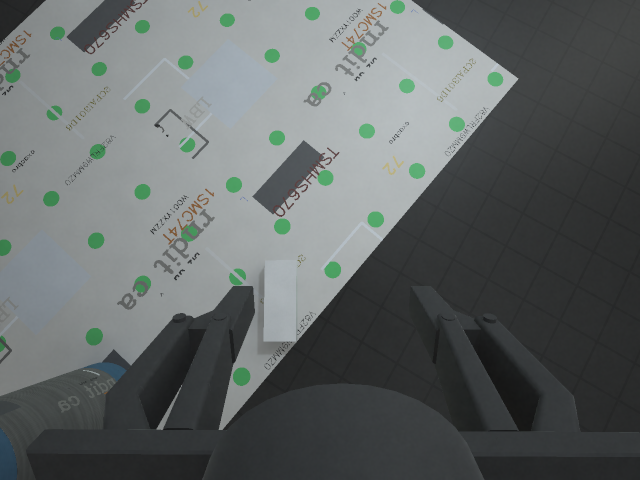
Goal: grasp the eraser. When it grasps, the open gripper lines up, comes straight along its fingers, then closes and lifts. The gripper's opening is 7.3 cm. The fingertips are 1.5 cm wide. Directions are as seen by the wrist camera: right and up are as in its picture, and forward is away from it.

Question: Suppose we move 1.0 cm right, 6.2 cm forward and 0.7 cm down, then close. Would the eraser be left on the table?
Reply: Yes

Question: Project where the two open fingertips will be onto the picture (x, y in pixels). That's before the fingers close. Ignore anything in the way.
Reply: (288, 292) and (399, 292)

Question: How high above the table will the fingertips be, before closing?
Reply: 0.7 cm
